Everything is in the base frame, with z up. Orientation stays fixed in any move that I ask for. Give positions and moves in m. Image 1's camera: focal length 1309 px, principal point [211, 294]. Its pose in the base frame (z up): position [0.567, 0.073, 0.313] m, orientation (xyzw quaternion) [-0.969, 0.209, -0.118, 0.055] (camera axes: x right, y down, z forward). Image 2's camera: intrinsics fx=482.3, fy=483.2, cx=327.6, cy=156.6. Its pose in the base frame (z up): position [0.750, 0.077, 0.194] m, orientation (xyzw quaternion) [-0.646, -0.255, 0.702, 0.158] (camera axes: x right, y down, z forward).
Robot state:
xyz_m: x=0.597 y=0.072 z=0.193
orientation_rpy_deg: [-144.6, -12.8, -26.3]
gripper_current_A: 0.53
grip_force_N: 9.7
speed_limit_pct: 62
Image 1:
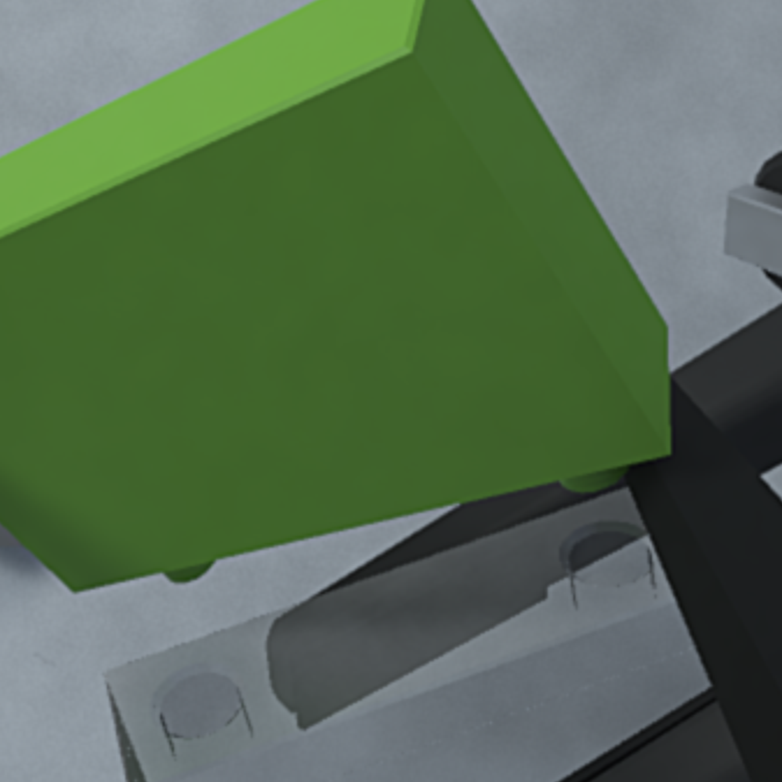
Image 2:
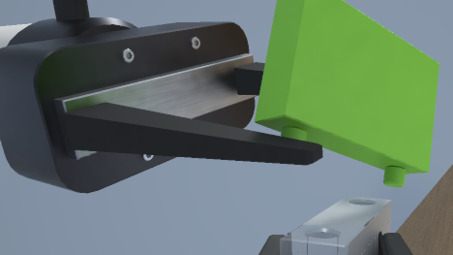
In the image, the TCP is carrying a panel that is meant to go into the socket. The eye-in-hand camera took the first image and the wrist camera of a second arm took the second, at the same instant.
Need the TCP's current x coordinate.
0.597 m
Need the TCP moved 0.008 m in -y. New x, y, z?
x=0.597 y=0.064 z=0.193
